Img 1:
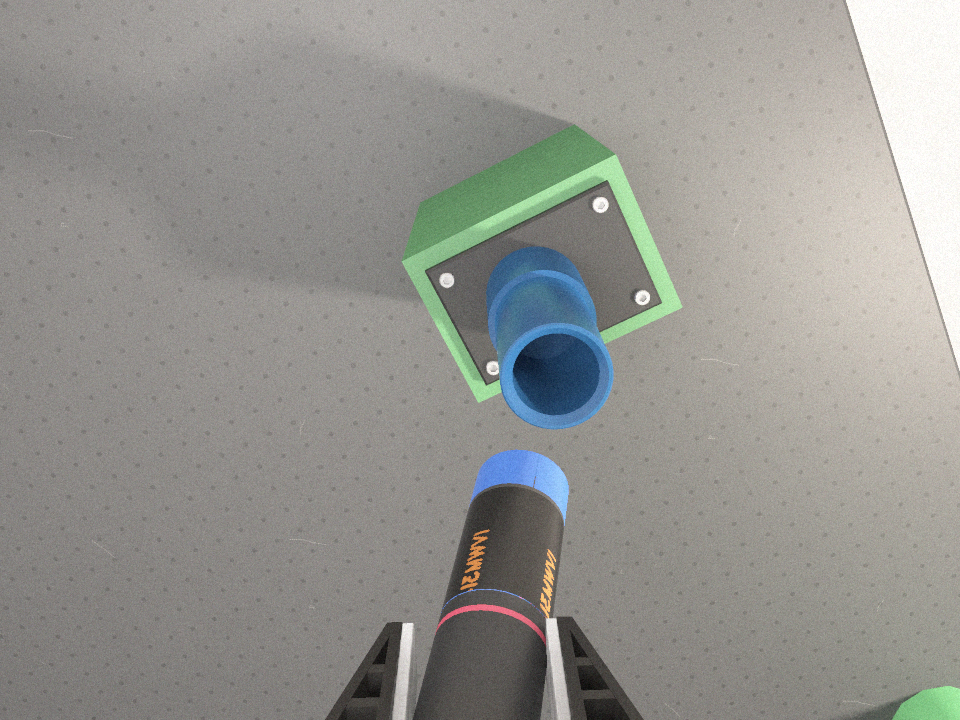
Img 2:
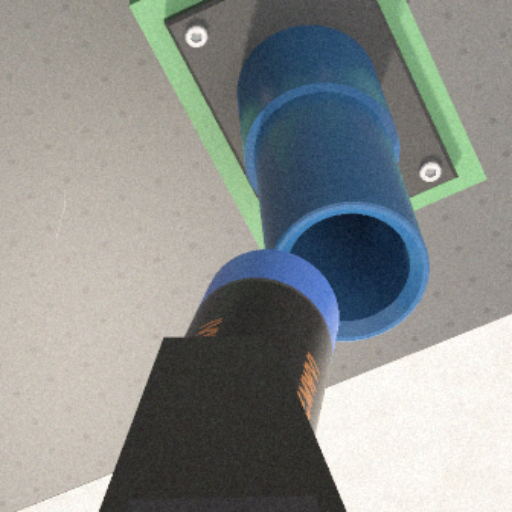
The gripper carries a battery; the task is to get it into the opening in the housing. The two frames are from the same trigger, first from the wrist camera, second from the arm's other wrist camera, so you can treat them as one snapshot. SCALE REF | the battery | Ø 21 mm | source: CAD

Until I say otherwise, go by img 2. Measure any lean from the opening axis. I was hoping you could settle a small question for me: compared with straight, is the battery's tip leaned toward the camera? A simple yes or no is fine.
No

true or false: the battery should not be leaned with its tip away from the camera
true

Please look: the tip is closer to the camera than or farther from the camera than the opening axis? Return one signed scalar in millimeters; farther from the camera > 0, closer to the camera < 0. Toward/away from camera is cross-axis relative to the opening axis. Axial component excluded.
-12.7

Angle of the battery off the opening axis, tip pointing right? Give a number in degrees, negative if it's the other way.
+10

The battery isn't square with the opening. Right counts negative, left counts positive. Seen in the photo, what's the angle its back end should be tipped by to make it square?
-10°

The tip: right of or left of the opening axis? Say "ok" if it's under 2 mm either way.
Left

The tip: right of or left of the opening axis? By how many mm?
13.8 mm left
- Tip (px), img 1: (522, 485)
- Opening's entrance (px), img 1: (556, 377)
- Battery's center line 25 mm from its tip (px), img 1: (507, 564)
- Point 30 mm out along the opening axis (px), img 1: (569, 427)
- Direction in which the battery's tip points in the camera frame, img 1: [0.16, -0.53, 0.84]
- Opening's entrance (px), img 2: (349, 274)
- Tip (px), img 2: (271, 313)
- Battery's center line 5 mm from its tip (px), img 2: (266, 326)
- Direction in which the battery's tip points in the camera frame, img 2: [0.17, -0.18, 0.97]
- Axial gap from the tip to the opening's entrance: 26.7 mm
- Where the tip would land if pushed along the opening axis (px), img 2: (260, 225)
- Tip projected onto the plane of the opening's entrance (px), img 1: (516, 436)

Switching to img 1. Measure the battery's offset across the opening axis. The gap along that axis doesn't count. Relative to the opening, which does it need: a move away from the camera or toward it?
toward

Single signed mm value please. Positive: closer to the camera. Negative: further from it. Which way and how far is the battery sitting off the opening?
-13.8
